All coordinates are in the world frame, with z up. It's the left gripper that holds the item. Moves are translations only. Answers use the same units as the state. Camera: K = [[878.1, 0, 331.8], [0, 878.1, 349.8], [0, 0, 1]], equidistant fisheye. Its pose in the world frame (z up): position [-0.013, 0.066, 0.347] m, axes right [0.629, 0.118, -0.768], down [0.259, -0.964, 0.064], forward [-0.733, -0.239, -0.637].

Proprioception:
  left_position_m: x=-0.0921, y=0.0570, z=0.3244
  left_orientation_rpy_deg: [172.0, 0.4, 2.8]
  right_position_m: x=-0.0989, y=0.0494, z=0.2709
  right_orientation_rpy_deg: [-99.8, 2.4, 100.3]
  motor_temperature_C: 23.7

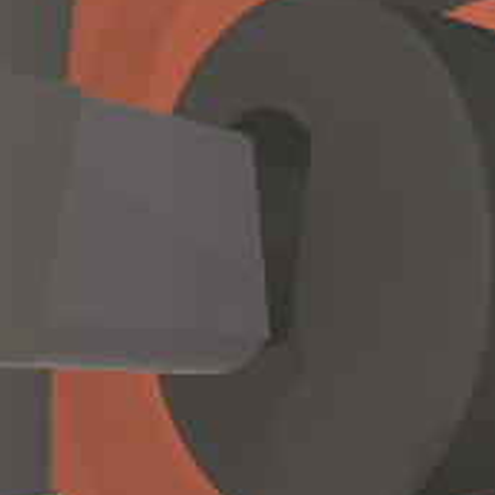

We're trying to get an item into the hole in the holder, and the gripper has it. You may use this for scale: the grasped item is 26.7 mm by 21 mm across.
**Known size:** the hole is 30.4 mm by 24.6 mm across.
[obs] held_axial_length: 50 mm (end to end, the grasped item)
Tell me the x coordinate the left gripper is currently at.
-0.0921 m

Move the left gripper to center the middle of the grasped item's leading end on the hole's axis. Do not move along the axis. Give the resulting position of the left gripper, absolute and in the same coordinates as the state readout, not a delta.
x=-0.1005, y=0.0590, z=0.3244
